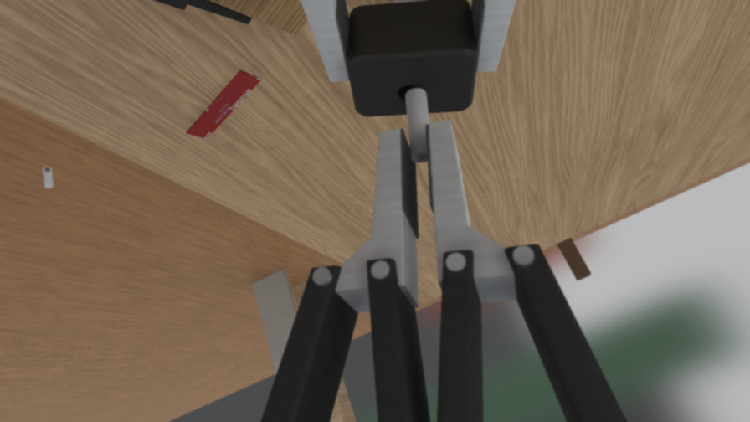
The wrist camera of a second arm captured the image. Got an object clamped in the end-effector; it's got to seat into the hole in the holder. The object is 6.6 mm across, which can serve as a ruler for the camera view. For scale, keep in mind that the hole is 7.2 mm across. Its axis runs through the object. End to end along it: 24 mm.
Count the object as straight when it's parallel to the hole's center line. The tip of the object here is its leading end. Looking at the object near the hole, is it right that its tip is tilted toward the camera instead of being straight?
Yes
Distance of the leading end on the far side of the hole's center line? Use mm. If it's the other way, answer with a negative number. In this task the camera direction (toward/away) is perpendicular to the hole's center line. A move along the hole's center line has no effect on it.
0
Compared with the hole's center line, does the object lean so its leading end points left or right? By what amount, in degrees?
left, 2 deg
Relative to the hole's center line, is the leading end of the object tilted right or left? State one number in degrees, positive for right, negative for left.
-2
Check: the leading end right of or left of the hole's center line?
right
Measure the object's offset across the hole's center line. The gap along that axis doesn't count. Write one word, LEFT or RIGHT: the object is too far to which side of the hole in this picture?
RIGHT
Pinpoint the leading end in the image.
[415, 95]
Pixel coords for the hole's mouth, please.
[409, 94]
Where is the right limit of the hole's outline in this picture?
[420, 93]
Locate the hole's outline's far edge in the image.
[409, 102]
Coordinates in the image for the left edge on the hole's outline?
[398, 95]
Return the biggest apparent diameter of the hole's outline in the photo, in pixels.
23 px
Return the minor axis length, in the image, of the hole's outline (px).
15 px
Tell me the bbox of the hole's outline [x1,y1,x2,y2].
[398, 86, 420, 102]
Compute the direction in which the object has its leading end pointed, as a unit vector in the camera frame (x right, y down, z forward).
[-0.04, -0.89, 0.46]
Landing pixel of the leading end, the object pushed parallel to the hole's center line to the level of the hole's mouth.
[415, 93]
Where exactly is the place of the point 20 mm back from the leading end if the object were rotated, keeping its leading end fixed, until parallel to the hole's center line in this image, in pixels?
[418, 146]
